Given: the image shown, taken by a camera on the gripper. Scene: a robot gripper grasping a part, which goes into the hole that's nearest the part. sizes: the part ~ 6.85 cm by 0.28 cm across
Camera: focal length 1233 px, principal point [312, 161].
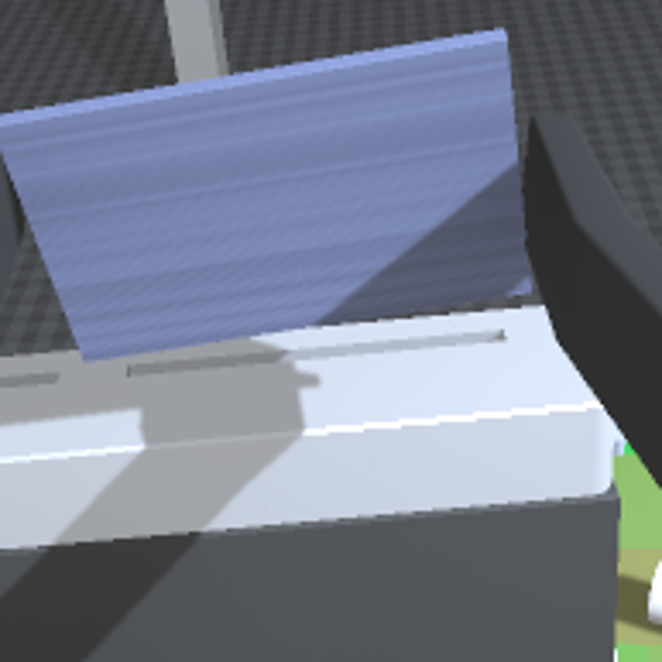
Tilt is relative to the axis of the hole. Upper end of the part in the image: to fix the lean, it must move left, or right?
right
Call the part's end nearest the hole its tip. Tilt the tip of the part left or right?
Left
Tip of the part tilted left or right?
Right
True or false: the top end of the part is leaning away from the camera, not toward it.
False
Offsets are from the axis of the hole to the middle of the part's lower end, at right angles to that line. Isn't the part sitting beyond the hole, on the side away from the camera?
No
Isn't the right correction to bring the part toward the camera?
No
